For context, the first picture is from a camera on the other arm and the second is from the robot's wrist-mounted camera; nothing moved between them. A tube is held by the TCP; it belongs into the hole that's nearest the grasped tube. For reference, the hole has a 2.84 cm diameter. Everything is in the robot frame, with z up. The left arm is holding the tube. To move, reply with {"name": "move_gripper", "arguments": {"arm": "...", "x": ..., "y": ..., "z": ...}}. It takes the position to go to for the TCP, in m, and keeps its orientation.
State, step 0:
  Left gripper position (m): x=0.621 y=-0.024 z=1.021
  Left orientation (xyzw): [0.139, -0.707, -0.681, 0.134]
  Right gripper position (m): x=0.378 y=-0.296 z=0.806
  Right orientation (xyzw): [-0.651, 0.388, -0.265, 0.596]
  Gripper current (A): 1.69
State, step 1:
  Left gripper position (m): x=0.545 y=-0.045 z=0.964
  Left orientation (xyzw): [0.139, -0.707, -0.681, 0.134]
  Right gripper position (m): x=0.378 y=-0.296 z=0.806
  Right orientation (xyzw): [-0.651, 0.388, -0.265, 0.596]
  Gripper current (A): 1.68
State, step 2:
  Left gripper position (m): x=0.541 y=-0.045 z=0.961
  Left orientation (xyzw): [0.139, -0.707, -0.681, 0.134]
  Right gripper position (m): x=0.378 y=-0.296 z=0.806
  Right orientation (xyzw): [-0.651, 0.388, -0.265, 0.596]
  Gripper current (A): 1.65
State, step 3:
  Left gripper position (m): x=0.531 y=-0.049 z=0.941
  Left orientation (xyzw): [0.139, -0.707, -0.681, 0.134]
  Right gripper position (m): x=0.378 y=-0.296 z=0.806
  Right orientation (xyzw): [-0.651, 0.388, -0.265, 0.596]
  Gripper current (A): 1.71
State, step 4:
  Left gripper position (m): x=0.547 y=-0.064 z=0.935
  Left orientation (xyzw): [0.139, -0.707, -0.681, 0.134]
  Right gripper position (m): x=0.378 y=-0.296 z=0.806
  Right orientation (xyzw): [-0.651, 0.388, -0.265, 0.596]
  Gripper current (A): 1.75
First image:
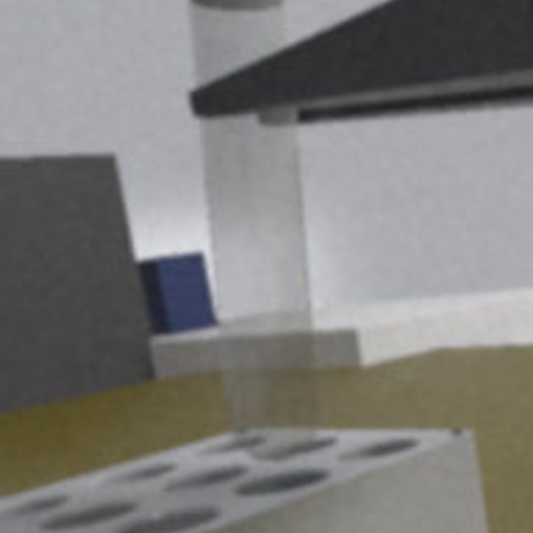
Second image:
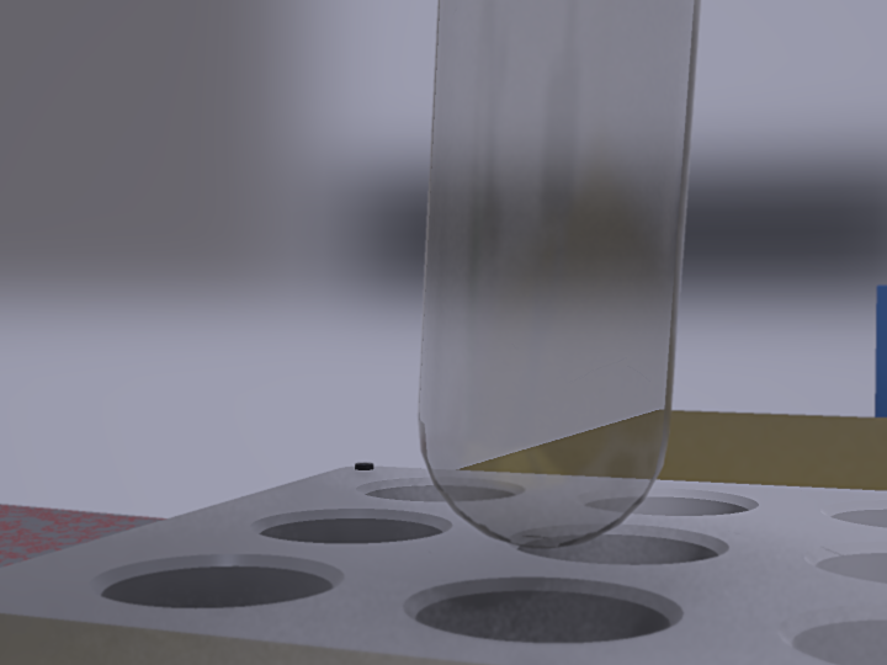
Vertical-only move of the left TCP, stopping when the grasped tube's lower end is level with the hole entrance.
{"name": "move_gripper", "arguments": {"arm": "left", "x": 0.547, "y": -0.064, "z": 0.928}}
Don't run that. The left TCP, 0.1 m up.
{"name": "move_gripper", "arguments": {"arm": "left", "x": 0.547, "y": -0.064, "z": 1.035}}
